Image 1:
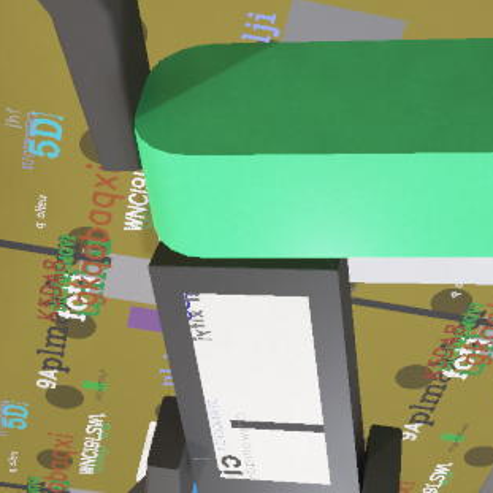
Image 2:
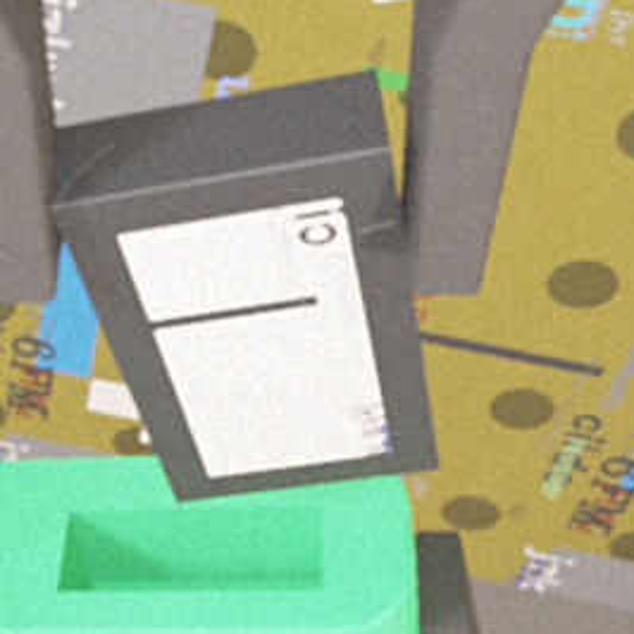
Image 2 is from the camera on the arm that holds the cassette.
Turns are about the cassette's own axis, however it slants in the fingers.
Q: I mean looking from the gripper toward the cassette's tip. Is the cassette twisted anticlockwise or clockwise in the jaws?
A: anticlockwise
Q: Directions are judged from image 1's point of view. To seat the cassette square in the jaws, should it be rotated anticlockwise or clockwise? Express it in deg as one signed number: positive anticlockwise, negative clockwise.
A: 2.6
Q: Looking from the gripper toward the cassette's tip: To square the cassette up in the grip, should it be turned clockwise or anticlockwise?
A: clockwise
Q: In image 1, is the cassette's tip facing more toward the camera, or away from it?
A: toward
